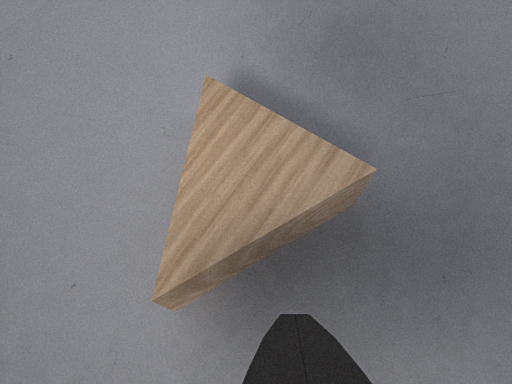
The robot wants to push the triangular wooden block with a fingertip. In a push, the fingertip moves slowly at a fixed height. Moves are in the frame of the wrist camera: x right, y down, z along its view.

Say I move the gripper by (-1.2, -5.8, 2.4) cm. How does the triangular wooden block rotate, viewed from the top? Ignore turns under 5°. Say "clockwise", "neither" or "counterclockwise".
counterclockwise
